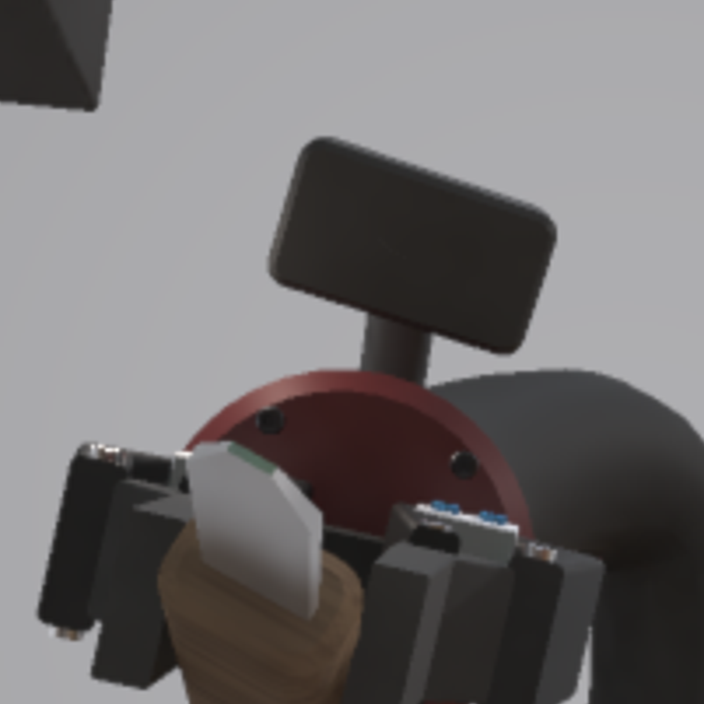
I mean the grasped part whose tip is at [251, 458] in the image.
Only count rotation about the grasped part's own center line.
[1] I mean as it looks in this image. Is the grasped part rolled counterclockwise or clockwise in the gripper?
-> clockwise
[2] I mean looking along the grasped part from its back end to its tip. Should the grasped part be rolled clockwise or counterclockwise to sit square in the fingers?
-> clockwise
